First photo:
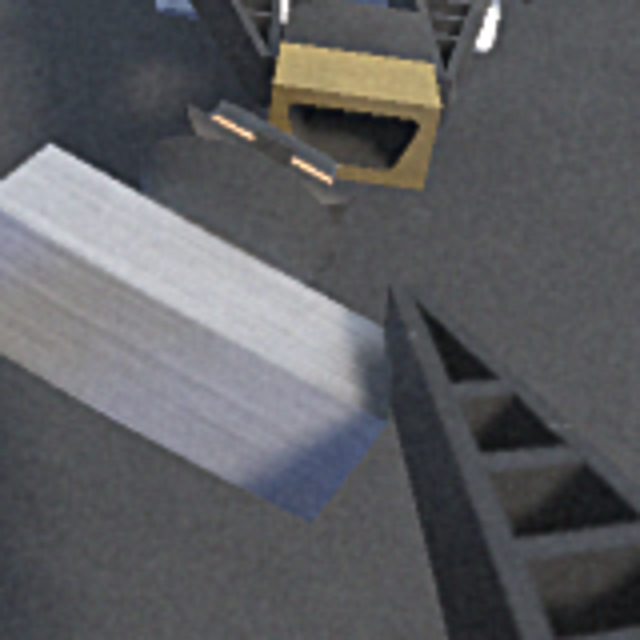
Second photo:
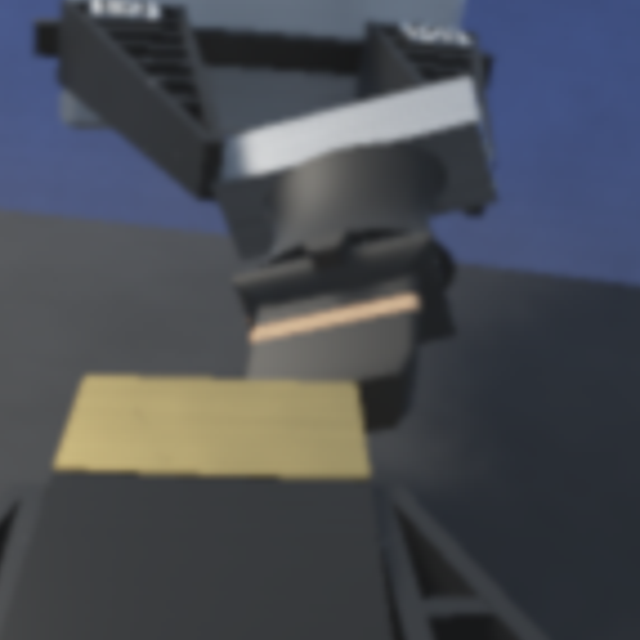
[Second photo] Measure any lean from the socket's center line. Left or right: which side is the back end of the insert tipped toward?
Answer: Right

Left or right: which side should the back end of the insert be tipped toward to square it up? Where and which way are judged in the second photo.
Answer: Left

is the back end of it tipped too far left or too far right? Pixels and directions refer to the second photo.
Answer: right

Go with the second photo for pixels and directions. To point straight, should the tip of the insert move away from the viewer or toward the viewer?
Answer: toward

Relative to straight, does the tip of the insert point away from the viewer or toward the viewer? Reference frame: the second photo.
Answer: away

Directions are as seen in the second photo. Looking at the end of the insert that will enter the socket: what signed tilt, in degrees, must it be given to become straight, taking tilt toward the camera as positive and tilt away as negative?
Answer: 10°

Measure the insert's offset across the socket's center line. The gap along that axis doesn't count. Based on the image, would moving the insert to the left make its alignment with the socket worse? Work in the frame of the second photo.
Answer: No

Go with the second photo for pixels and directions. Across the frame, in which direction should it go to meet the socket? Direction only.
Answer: left

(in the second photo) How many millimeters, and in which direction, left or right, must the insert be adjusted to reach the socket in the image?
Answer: 14.6 mm, left
